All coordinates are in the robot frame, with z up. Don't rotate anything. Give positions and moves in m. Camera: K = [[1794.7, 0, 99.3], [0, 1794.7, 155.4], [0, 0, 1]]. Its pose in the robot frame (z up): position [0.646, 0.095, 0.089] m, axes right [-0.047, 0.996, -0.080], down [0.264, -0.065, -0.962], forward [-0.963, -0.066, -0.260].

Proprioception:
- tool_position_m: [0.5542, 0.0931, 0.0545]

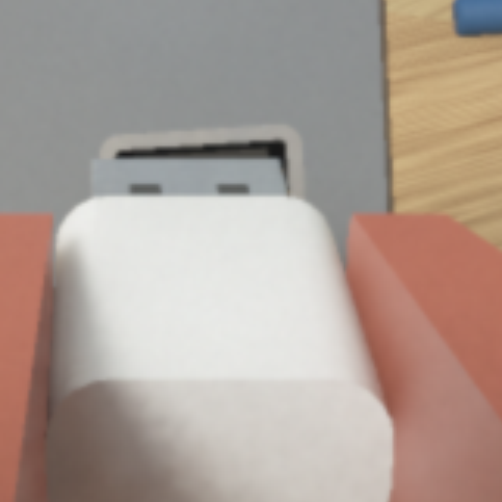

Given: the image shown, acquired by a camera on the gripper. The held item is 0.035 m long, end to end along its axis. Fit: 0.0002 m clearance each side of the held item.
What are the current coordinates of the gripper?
[0.5542, 0.0931, 0.0545]
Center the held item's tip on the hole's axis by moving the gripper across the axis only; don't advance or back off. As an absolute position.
[0.5542, 0.0941, 0.0511]
